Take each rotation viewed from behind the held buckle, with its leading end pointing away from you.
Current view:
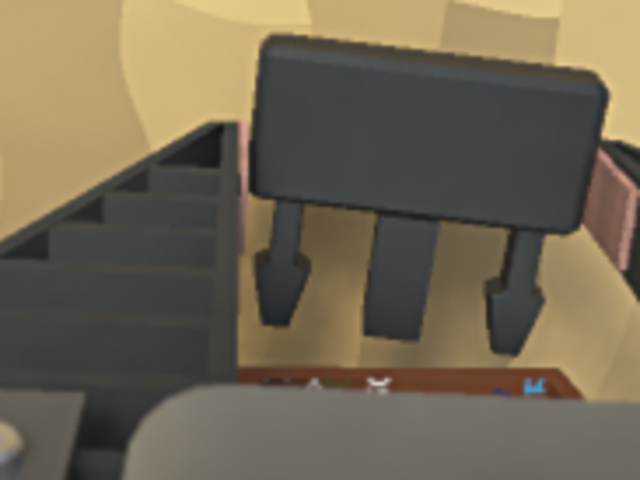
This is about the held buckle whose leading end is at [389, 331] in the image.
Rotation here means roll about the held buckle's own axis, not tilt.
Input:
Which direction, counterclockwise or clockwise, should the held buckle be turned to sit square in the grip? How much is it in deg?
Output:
counterclockwise, 4 deg
